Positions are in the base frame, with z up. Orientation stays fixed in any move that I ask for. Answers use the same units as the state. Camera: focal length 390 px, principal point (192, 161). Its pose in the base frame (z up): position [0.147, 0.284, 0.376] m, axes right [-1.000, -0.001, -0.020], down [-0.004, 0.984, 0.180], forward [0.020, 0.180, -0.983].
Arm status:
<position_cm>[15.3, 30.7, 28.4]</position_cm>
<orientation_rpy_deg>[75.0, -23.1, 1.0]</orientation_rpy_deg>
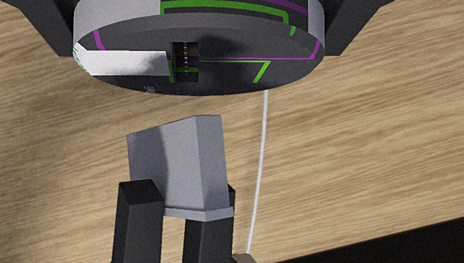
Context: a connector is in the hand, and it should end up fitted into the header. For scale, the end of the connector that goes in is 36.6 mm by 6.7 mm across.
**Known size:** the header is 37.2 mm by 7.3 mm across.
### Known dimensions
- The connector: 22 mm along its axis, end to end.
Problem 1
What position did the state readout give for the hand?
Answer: [15.3, 30.7, 28.4]
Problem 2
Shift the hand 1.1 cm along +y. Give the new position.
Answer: [15.3, 31.8, 28.4]
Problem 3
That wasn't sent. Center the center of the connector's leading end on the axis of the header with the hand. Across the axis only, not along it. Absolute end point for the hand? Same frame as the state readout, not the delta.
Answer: [14.9, 31.0, 27.2]
